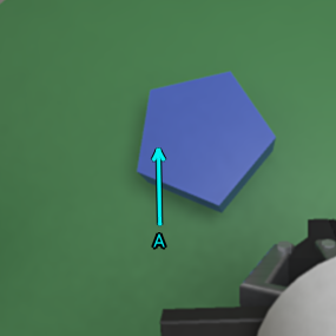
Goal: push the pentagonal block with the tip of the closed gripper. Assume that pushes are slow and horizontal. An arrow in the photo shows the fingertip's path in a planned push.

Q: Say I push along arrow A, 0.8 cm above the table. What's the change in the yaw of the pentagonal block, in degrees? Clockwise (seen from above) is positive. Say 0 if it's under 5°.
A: 21
